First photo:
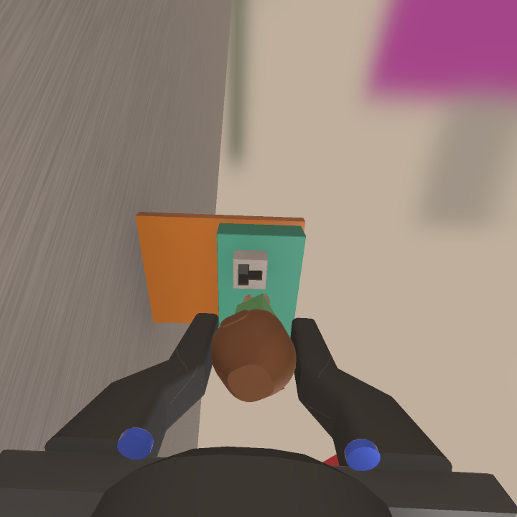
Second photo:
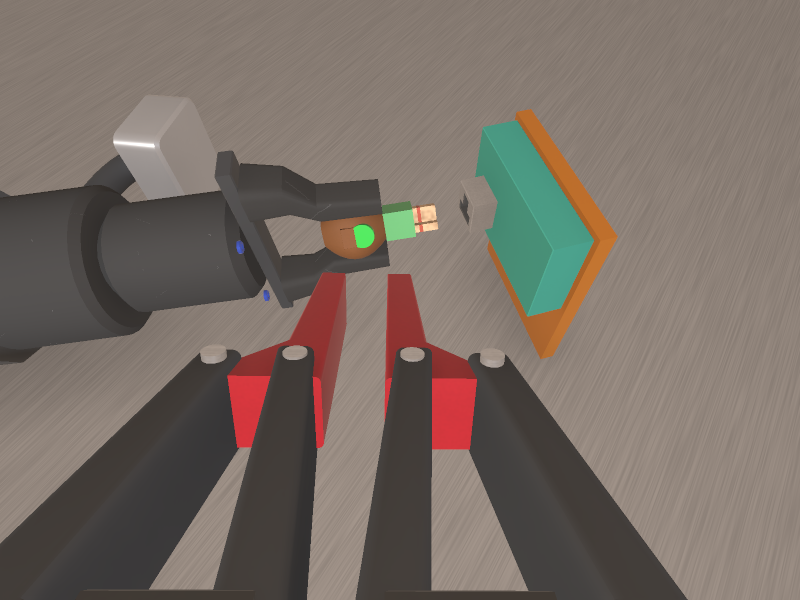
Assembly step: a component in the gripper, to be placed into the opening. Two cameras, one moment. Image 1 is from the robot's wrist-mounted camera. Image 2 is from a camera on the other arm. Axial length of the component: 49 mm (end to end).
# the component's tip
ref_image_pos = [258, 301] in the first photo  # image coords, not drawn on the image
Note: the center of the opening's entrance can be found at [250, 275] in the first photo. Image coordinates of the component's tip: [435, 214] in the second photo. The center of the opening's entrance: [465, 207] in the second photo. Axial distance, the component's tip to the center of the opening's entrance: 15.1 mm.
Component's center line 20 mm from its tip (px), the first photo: [256, 325]
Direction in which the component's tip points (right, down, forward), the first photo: [0.04, -0.31, 0.95]
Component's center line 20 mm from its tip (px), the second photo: [389, 222]
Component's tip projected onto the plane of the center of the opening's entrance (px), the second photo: [469, 207]
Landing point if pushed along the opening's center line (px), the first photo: [257, 282]
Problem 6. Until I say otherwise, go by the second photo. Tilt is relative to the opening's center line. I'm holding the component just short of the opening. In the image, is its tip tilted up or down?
Down
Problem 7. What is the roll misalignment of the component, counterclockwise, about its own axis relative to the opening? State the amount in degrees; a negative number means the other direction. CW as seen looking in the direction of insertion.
31
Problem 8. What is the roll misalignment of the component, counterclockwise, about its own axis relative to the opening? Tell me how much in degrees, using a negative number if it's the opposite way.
31
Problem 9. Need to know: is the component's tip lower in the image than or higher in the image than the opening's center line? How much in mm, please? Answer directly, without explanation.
1 mm lower
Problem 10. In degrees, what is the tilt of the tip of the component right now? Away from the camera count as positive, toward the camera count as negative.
-10°
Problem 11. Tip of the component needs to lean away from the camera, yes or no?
Yes
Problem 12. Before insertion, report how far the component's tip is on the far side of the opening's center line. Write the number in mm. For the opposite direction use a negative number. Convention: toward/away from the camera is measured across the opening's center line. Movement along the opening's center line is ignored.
-6
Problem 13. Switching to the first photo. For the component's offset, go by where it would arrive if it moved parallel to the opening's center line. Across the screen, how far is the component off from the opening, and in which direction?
4 mm to the right
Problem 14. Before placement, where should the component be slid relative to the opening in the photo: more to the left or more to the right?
It should be slid more to the left.
